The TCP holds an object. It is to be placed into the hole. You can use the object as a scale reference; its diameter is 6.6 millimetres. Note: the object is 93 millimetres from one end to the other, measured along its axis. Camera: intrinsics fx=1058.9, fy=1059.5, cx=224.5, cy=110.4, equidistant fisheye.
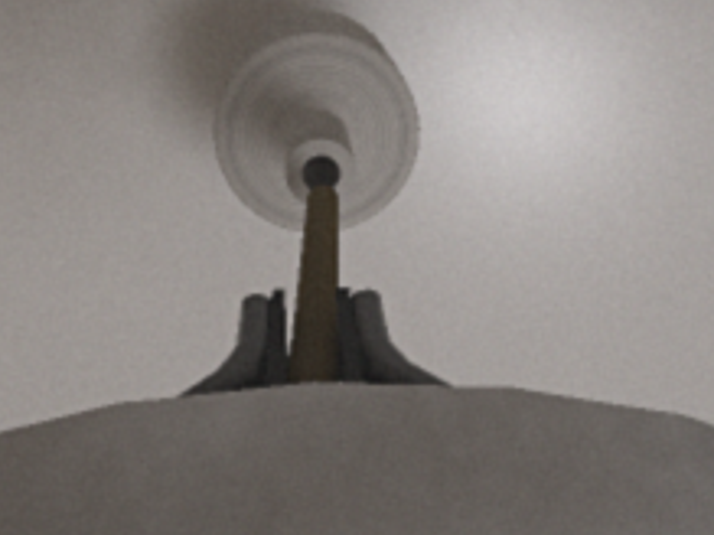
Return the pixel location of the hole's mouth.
(321, 174)

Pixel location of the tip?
(323, 201)

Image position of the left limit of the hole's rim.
(301, 176)

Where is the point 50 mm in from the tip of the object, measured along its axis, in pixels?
(318, 291)

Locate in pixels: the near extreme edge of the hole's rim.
(319, 155)

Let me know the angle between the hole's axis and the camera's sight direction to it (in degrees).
15°

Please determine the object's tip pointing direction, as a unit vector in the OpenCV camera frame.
[0.10, -0.19, 0.98]

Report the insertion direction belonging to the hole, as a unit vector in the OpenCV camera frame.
[0.06, -0.19, 0.98]

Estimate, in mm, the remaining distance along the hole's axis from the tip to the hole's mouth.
Hard to tell when looking along the axis: about 0 to 13 mm. A look from the side would settle it.

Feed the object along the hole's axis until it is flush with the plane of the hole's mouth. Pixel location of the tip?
(322, 189)

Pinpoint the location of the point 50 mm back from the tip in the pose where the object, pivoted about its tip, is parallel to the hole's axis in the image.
(331, 291)

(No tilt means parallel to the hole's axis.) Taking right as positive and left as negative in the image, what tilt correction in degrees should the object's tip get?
-2°

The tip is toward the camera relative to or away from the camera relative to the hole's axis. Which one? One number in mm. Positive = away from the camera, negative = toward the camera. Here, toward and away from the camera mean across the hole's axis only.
+3.3
